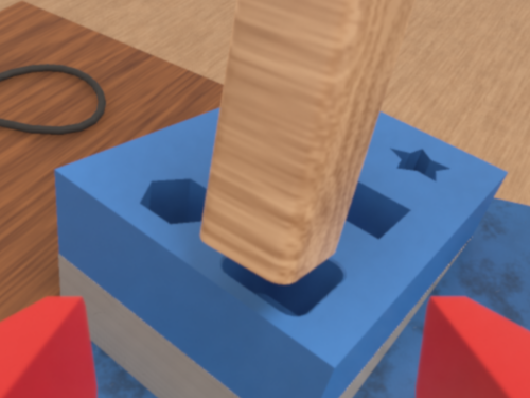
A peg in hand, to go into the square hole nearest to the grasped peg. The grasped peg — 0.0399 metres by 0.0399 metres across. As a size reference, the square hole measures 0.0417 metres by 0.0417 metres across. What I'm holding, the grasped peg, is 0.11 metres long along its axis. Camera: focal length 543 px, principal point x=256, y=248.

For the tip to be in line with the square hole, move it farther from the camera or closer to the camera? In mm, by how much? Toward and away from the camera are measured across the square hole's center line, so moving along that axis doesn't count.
farther, 17.4 mm
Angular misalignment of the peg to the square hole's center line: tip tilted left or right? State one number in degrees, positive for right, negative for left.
1
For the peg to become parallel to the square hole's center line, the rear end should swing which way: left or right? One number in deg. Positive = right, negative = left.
1
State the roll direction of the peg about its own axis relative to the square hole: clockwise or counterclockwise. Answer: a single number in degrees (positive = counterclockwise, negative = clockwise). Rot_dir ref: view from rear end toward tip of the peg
0
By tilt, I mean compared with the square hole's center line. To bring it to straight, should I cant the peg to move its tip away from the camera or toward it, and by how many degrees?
Tip away from the camera, 7°
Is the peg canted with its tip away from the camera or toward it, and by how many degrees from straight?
Tip toward the camera, 7°
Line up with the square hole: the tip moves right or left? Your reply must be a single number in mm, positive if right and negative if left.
8.5
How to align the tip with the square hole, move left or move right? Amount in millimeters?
right, 8.5 mm
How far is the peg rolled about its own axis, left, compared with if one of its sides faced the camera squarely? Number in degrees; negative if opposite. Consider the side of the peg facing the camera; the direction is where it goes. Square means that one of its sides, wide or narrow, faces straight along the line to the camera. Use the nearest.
28
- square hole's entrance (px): x=284, y=267
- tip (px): x=269, y=241
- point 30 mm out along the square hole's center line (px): x=302, y=210
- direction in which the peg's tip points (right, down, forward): [-0.19, 0.83, 0.52]
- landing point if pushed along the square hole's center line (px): x=256, y=289
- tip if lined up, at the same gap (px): x=298, y=221
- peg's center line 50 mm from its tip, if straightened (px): x=302, y=116
